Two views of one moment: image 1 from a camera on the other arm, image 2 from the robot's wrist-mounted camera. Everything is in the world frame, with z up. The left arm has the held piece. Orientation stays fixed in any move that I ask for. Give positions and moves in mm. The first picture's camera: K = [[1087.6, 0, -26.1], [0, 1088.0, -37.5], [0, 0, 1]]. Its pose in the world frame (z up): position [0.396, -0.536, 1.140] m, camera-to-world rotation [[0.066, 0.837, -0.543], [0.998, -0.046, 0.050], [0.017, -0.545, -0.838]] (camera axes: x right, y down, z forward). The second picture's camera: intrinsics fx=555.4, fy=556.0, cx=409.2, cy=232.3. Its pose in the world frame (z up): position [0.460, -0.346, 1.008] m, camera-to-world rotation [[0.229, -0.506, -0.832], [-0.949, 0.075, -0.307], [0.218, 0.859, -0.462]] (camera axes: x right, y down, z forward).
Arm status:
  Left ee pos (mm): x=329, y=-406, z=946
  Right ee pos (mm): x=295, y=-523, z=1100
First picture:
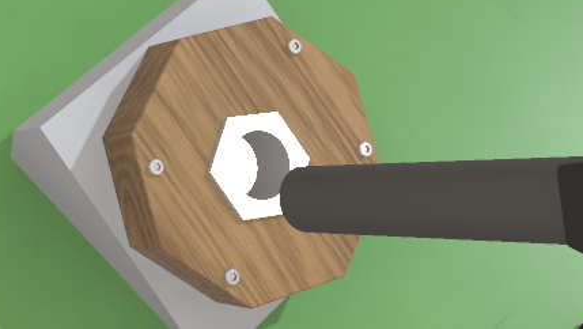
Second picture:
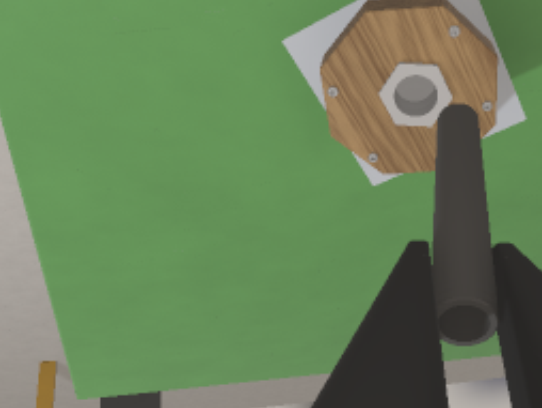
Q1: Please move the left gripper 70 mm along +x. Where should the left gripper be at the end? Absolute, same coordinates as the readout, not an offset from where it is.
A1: x=399, y=-406, z=946
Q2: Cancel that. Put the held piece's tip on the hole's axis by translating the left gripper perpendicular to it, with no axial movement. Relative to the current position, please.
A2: x=-10, y=14, z=0
